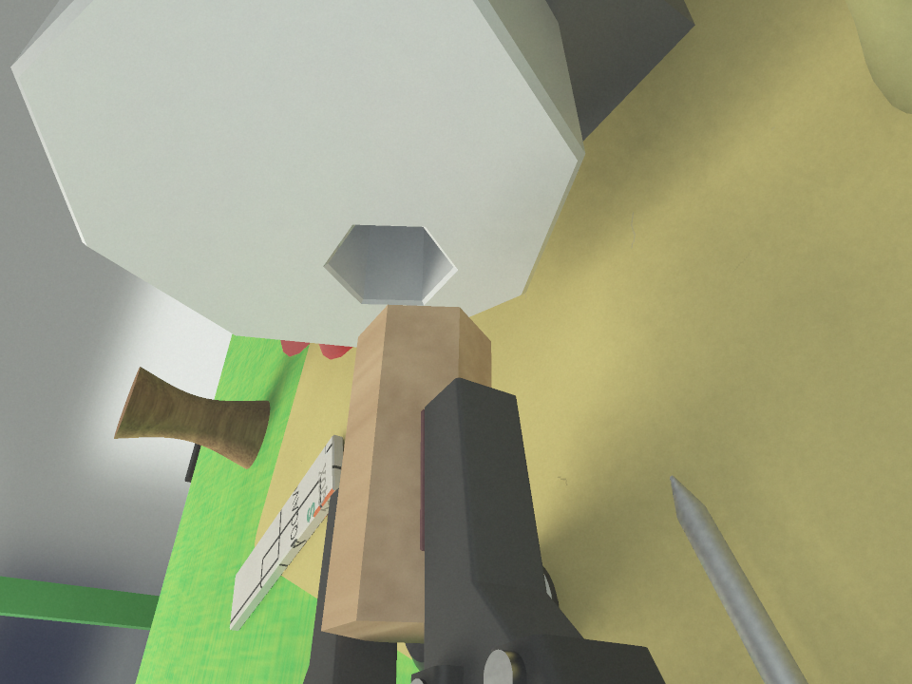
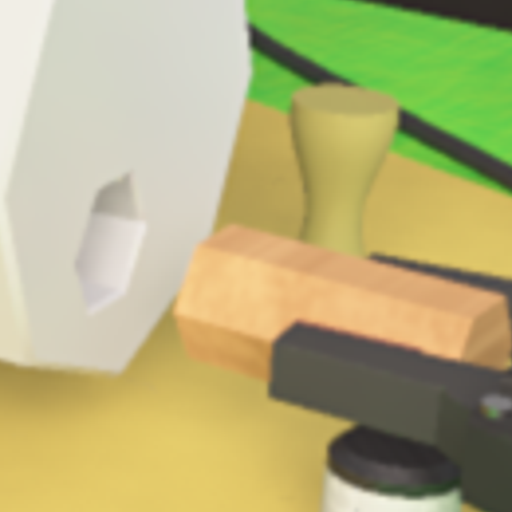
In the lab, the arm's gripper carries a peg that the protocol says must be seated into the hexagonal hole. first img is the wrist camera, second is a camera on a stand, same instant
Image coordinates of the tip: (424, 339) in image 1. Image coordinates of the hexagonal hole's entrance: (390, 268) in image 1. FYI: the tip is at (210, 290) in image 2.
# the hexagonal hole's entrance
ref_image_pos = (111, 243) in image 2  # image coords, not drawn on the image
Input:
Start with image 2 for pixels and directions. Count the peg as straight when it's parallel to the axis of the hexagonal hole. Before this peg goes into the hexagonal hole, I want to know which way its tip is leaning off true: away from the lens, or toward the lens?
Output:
Away from the lens

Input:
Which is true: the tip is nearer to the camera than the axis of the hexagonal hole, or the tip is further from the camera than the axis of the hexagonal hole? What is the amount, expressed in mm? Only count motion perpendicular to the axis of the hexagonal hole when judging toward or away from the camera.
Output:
5.8 mm further

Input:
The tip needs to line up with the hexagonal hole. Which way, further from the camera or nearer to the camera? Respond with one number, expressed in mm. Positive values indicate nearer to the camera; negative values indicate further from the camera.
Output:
5.8

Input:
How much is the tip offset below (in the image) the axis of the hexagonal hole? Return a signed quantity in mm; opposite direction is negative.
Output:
4.0

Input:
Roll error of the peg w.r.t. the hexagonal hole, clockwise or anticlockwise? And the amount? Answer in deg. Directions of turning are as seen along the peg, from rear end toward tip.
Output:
2 deg anticlockwise

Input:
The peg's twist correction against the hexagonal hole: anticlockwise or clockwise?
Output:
The twist correction is clockwise.

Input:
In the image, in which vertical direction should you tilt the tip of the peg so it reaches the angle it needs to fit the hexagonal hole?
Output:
Down

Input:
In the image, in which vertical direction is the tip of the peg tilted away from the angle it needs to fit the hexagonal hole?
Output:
Up

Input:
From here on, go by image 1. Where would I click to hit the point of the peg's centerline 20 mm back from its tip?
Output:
(418, 440)

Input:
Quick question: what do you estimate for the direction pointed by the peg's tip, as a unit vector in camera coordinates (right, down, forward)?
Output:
[0.02, -0.84, 0.54]

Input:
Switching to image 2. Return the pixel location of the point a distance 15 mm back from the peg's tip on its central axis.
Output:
(288, 313)

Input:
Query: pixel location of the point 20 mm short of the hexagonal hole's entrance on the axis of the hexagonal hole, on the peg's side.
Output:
(215, 268)

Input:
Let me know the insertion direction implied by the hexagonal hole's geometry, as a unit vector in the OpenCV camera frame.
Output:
[-0.80, -0.21, 0.56]

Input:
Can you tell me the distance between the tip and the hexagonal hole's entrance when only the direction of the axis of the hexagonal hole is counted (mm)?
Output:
17.6

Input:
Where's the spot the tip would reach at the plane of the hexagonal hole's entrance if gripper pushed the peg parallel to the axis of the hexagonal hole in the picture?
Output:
(119, 268)

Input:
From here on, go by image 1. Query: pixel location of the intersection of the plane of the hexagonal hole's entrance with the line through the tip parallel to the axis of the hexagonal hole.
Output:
(426, 267)

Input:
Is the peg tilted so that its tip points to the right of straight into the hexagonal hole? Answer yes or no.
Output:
yes
